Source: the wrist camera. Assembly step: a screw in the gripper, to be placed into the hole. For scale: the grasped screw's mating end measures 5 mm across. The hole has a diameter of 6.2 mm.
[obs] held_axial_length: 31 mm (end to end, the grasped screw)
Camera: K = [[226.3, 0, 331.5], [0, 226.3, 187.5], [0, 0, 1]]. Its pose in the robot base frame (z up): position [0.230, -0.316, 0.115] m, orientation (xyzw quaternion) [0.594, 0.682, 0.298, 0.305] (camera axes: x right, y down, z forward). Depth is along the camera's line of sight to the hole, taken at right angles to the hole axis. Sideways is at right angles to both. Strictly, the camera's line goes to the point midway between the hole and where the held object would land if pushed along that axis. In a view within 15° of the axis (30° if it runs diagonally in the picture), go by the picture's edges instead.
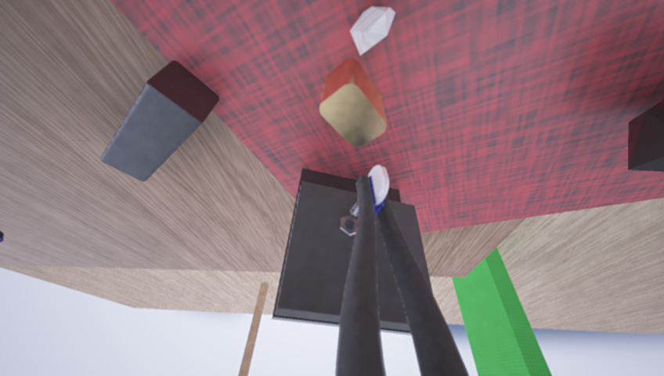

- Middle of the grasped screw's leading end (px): [353, 212]
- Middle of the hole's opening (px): [350, 224]
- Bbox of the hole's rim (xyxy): [344, 219, 355, 229]
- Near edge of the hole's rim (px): [347, 228]
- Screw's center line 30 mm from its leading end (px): [383, 175]
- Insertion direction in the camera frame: [-0.26, 0.60, 0.75]
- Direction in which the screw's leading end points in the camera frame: [-0.42, 0.67, 0.61]
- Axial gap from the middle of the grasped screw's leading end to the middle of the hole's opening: 2 mm
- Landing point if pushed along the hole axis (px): [352, 214]
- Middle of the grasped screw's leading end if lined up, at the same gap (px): [351, 222]

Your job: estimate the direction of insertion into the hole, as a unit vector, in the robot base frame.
[0.99, -0.15, 0.00]

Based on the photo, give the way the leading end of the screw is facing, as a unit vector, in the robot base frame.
[0.94, -0.31, 0.15]

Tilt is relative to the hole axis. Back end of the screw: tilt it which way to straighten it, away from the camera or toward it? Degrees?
Toward the camera, 12°

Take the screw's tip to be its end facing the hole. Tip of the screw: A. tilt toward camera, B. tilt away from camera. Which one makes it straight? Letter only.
B

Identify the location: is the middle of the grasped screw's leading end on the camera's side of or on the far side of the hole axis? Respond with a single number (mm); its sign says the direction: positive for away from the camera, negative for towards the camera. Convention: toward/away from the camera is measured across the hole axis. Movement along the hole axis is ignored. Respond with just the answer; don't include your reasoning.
+7

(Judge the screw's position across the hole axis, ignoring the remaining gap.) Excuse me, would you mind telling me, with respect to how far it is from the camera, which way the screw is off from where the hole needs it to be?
Too far from the camera
